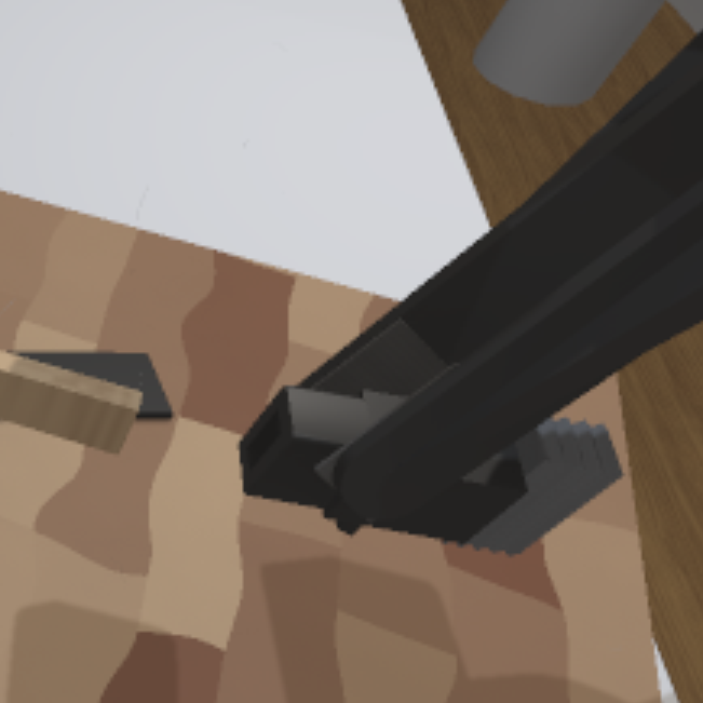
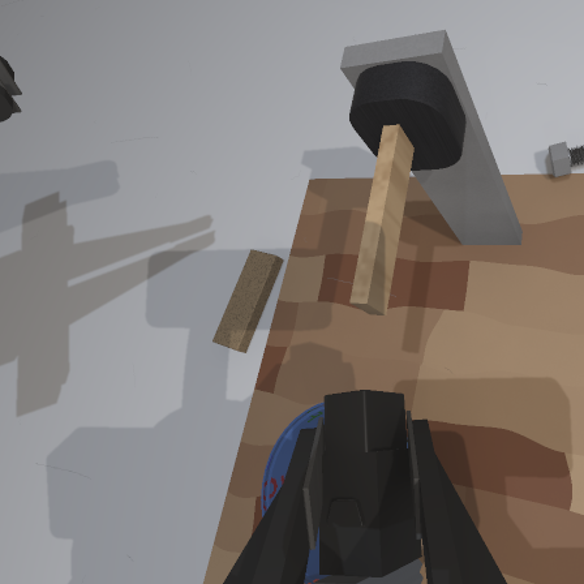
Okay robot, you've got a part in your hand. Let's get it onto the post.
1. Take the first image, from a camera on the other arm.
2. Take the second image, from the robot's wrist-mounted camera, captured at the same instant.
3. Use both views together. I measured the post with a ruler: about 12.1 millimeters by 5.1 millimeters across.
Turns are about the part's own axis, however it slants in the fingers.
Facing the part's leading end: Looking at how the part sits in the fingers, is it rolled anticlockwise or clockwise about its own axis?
clockwise
